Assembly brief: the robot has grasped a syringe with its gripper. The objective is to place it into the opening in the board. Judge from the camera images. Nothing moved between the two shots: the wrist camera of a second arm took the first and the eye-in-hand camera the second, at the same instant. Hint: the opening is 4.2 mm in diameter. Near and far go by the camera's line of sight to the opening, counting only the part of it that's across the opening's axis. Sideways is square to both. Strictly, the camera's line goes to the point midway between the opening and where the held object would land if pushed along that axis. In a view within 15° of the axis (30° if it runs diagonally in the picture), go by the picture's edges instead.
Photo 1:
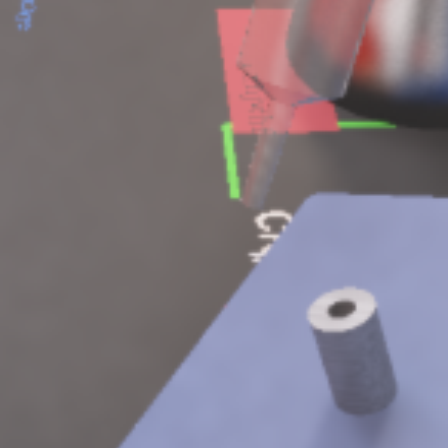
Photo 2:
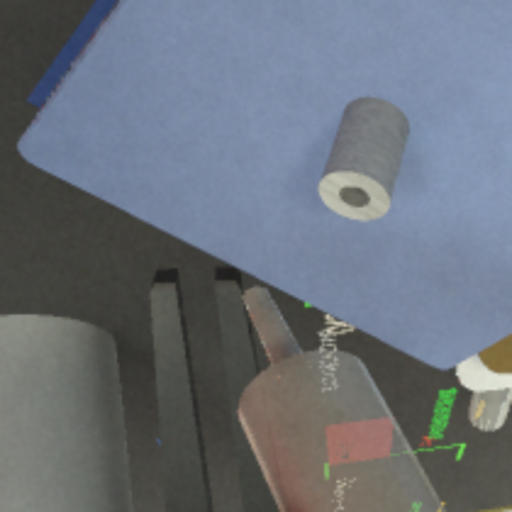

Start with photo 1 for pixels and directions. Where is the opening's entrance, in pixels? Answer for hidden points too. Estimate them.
(341, 309)

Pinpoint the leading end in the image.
(251, 204)

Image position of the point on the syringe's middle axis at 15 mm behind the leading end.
(284, 98)

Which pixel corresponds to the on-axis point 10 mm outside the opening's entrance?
(324, 251)

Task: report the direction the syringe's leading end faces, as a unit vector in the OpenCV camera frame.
[-0.26, 0.92, 0.28]

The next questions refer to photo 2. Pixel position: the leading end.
(255, 295)

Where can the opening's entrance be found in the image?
(354, 196)

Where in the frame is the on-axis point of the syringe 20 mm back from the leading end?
(313, 410)

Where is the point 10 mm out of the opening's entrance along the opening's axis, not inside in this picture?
(338, 250)

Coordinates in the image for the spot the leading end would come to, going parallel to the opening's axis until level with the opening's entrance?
(296, 182)

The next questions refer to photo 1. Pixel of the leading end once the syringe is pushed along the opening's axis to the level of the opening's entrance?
(288, 320)

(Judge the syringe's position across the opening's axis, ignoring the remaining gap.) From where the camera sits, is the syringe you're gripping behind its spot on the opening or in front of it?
Behind

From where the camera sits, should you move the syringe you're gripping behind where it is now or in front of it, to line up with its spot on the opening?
In front

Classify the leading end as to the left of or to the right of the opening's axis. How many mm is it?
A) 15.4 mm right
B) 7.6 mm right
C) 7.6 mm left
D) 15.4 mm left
C

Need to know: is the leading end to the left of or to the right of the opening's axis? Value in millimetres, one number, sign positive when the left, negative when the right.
7.6

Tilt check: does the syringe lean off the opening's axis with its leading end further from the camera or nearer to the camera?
nearer

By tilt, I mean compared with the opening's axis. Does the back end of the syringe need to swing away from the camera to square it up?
No

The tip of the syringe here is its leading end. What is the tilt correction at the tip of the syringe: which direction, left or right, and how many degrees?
Right, 32°

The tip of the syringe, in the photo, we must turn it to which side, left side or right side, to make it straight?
right
